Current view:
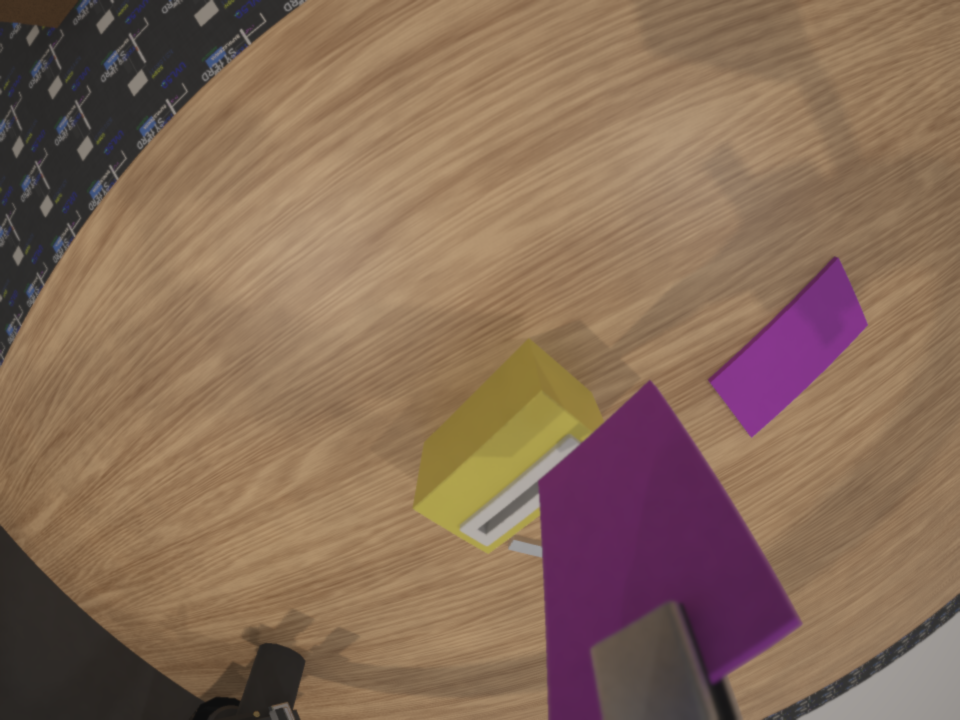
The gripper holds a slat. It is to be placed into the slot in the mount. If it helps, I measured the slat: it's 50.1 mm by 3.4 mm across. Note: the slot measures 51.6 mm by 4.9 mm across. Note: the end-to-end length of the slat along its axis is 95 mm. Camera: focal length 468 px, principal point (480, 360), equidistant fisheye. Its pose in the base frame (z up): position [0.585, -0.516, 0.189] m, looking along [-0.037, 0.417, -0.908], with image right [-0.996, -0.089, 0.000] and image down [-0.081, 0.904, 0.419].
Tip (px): (595, 435)
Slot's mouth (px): (525, 497)
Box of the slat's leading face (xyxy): [537, 379, 656, 485]
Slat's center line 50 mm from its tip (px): (625, 536)
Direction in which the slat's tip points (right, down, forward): [0.07, -0.33, 0.94]
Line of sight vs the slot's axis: 42 degrees
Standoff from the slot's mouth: 15 mm
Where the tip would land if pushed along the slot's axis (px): (586, 411)

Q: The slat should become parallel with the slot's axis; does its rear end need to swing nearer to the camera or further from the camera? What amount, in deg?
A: Further, 6 degrees

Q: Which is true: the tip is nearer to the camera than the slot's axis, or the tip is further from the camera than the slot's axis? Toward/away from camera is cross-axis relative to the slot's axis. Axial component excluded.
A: Nearer

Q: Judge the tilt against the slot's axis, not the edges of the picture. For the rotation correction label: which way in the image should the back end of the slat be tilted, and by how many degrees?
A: Right, 3°

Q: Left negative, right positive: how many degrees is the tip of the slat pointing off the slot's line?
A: 3°

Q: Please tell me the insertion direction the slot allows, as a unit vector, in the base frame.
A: [0.00, 0.00, -1.00]

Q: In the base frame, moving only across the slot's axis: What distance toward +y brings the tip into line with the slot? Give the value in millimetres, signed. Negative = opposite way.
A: 41

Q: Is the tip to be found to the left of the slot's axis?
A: No

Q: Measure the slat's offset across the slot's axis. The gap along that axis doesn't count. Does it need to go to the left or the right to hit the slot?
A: left

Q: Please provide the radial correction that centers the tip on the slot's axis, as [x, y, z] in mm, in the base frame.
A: [16.1, 40.9, 0.0]
